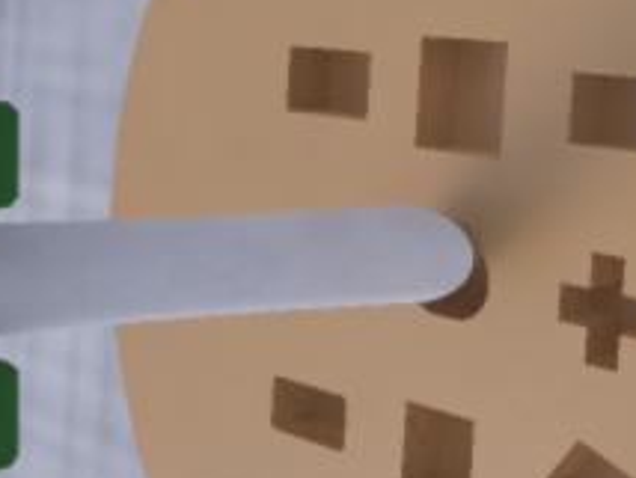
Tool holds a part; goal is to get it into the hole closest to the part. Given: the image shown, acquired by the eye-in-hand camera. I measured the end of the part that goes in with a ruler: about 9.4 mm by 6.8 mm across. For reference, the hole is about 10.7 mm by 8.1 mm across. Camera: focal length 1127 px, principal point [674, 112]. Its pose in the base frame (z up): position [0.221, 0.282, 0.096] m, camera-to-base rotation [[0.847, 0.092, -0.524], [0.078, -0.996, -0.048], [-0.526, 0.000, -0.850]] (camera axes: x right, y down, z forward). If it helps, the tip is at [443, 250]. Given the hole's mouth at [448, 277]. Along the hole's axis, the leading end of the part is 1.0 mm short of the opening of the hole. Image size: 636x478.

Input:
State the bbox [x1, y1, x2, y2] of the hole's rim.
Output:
[409, 235, 489, 320]
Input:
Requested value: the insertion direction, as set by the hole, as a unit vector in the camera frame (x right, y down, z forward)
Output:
[0.53, 0.00, 0.85]
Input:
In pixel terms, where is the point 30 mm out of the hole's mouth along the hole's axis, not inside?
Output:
[176, 325]
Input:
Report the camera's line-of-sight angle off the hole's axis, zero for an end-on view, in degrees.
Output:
44 deg
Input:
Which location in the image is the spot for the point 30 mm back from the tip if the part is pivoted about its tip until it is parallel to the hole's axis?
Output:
[167, 291]
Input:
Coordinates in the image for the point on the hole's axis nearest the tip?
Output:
[441, 278]
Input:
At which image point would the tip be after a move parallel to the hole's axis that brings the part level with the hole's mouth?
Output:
[450, 249]
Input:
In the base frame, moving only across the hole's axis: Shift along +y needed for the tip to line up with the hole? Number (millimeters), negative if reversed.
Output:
-2.8
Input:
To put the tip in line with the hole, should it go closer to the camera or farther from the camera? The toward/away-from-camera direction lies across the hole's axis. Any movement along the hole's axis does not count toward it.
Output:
Farther
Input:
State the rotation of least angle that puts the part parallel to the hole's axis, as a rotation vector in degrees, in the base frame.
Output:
[4, 0, 0]
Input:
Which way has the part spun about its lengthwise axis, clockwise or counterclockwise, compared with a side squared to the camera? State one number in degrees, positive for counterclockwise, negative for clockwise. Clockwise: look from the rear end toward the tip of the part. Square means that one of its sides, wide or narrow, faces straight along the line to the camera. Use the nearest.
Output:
-6
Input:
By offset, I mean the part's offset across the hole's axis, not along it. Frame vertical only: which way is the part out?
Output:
Toward the top
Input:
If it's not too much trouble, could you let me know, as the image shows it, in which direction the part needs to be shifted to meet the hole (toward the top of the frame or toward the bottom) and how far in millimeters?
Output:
Toward the bottom of the frame, 2.7 mm
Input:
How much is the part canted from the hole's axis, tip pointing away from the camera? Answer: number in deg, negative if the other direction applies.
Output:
1
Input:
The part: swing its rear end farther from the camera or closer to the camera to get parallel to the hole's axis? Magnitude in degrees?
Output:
Farther, 1 deg
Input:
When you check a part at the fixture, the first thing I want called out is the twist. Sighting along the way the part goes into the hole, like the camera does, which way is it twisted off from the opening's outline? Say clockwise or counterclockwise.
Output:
counterclockwise
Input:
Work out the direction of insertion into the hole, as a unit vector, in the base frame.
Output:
[0.00, 0.00, -1.00]
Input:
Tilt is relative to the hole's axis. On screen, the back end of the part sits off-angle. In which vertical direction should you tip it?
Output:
Down
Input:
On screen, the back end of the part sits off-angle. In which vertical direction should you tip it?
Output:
Down
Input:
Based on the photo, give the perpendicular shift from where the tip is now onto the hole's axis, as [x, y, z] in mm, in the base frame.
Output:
[0.0, -2.8, 0.0]
